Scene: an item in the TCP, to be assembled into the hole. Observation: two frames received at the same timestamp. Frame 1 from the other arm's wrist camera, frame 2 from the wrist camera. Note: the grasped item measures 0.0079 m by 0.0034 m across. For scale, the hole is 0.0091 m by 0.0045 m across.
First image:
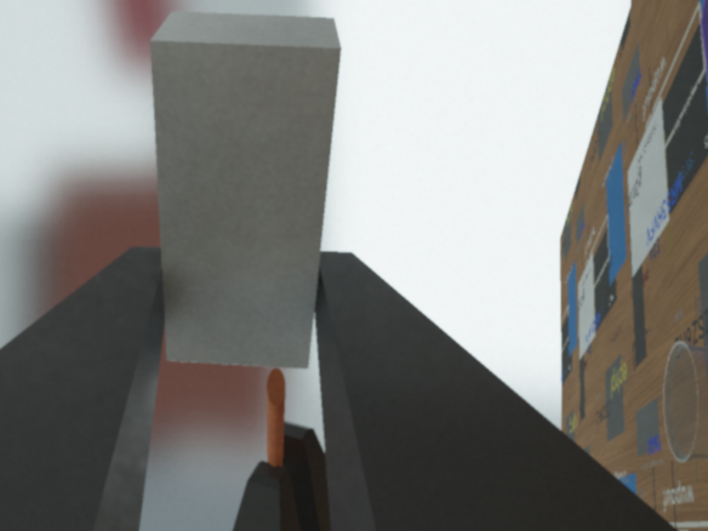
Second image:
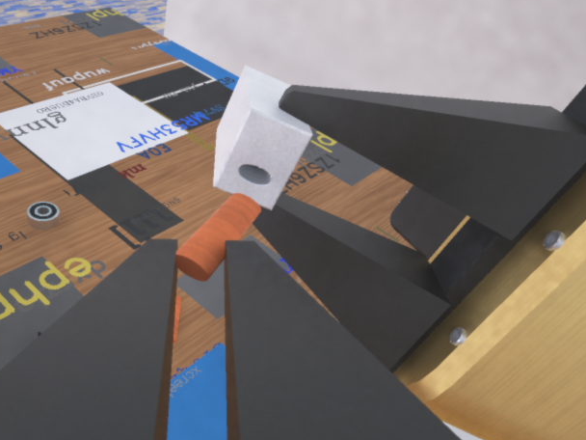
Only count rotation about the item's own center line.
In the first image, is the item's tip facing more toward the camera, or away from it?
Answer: Toward

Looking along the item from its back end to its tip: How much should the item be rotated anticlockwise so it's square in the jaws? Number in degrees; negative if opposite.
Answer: 24
